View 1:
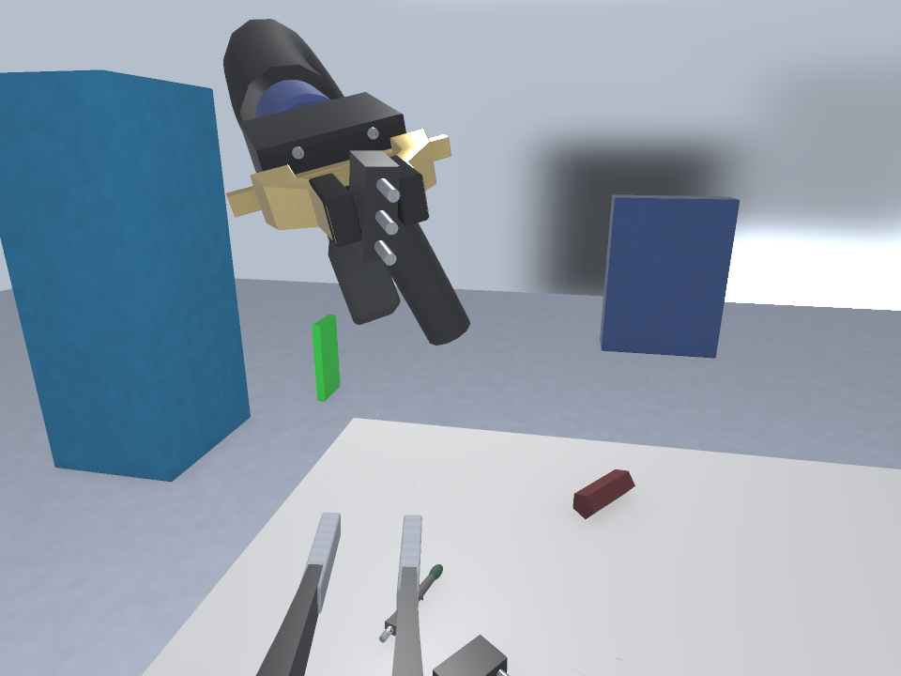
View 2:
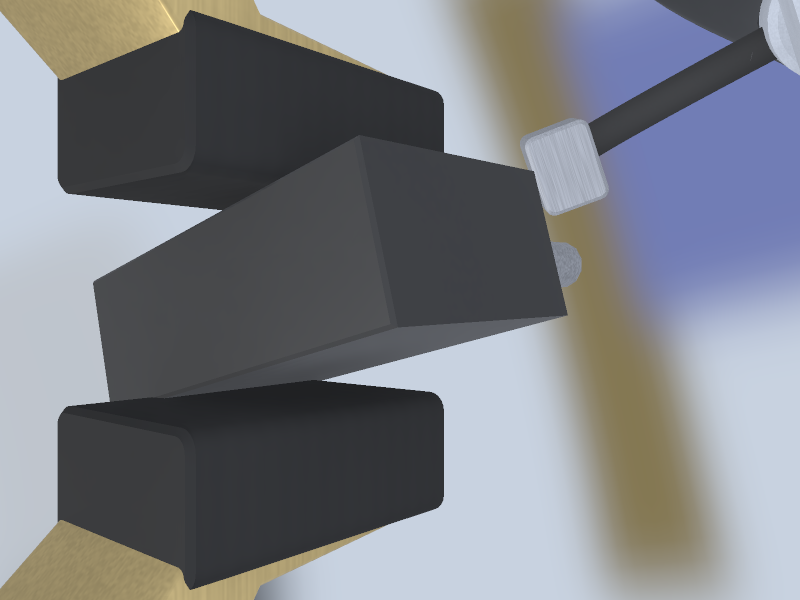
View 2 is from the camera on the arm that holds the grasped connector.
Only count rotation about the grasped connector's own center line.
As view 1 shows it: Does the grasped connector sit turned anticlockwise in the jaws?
no
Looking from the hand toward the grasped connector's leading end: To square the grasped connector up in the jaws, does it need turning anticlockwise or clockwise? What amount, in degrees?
14° clockwise
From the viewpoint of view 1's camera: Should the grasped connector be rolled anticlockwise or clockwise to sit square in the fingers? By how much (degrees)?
14° anticlockwise
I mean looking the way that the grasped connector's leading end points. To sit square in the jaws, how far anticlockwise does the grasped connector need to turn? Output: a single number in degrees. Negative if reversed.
-14
